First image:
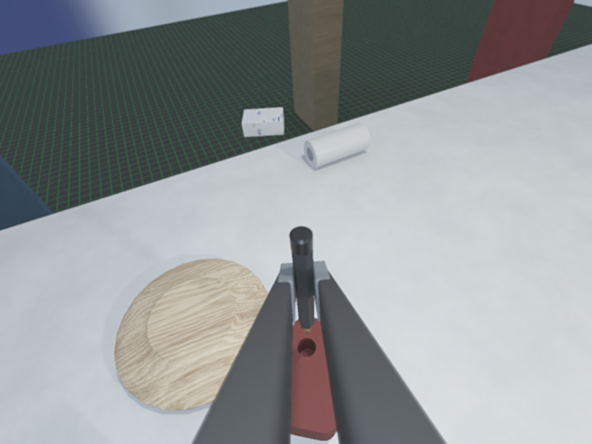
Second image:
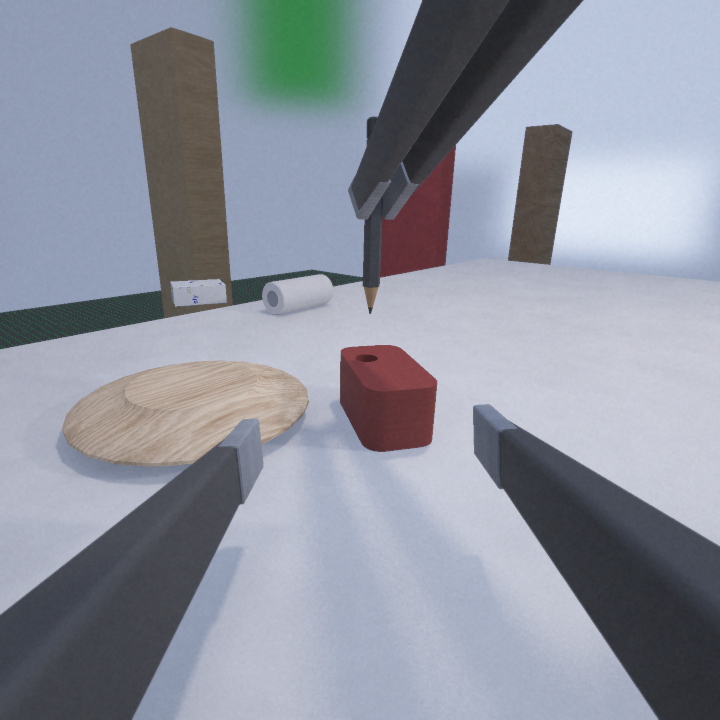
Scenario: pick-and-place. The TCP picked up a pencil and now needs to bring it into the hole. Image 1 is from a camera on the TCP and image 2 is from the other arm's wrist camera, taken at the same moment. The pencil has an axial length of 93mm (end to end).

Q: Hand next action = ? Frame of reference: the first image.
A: It's lined up and straight, so slide it straight in.
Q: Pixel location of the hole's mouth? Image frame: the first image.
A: (306, 347)
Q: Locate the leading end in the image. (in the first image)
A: (307, 332)
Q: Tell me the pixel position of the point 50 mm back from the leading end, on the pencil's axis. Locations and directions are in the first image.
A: (304, 290)
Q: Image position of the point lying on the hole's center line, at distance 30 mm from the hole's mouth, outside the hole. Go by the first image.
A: (305, 328)
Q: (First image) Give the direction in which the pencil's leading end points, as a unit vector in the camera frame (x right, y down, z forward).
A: [0.05, 0.67, 0.74]
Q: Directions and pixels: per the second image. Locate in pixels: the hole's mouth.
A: (366, 358)
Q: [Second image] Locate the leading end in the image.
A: (370, 313)
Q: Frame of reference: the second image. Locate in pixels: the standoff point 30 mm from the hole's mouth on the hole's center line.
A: (368, 304)
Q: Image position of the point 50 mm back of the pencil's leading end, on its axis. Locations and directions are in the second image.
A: (373, 215)
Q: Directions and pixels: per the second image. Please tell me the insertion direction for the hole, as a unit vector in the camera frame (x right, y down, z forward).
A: [-0.02, 0.94, 0.33]
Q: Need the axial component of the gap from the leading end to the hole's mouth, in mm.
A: 25 mm
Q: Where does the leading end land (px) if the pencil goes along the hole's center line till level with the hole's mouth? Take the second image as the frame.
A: (368, 358)
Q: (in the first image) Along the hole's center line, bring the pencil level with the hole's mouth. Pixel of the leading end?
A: (308, 348)
